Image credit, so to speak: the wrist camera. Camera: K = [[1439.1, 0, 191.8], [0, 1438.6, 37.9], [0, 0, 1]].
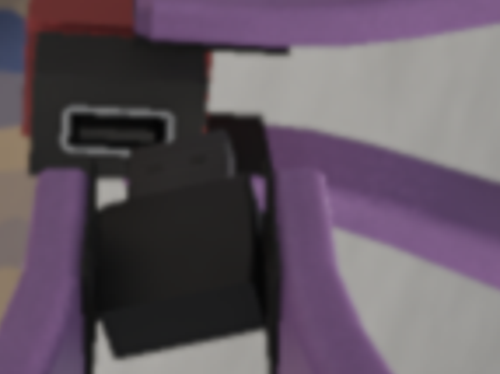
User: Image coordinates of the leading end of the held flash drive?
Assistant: (181, 153)

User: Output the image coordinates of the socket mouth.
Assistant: (117, 131)

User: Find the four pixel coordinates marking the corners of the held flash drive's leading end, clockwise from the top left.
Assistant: (128, 149), (225, 127), (234, 158), (138, 179)

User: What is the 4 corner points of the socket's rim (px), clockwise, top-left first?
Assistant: (68, 110), (169, 116), (165, 152), (66, 147)

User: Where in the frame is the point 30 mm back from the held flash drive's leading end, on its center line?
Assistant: (181, 314)

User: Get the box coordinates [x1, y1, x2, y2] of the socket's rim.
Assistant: [66, 110, 169, 152]

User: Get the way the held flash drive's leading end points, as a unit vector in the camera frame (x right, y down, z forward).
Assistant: [-0.01, -0.48, 0.88]

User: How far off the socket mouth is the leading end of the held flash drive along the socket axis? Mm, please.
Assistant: 11.3 mm

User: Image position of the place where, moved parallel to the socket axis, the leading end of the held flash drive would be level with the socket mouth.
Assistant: (177, 109)

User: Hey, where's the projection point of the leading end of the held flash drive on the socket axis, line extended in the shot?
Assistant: (117, 177)

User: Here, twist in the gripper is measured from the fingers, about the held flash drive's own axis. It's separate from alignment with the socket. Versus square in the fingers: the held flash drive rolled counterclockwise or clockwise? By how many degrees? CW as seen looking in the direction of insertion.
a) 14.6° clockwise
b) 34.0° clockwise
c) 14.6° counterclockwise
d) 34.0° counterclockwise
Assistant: c

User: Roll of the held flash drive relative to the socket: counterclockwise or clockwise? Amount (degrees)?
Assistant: counterclockwise, 19.7°

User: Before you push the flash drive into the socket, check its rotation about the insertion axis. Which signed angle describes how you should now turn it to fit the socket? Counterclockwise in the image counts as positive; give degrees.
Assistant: -19.7°

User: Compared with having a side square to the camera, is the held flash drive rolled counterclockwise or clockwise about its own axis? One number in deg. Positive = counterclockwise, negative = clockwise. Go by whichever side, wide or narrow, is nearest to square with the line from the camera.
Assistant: +14.6

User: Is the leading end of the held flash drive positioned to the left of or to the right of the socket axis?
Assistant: right

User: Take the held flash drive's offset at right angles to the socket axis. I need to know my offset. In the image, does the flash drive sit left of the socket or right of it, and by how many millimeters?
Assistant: Right of it, 7.7 mm

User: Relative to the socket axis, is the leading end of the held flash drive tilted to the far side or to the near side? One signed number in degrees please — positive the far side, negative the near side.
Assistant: -2.7

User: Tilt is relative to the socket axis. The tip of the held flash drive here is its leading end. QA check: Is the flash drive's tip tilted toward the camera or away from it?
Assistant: The tip is tilted 2.7° toward the camera.

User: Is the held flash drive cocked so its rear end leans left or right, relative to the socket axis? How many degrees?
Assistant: left, 2.4°

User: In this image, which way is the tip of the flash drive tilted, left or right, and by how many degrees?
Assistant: Right, 2.4 degrees

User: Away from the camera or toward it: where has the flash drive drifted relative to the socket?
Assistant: Toward it
